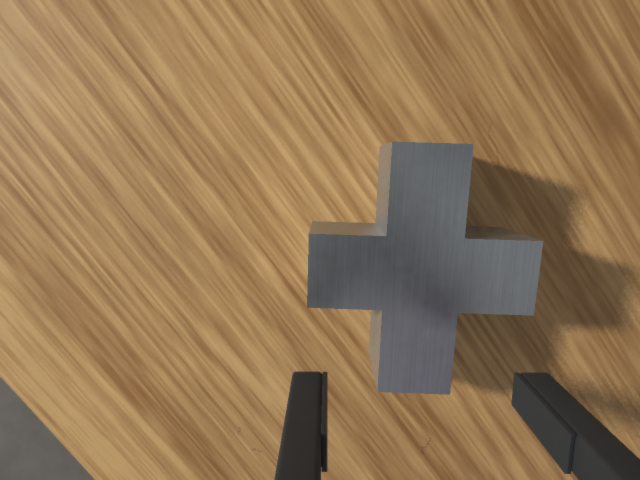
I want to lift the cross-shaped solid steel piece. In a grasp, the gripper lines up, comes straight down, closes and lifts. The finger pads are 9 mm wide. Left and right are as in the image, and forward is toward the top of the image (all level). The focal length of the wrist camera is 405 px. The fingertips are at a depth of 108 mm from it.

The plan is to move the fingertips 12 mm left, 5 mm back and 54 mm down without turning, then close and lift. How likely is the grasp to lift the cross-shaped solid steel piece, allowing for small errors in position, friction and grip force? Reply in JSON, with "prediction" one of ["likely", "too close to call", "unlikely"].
{"prediction": "unlikely"}
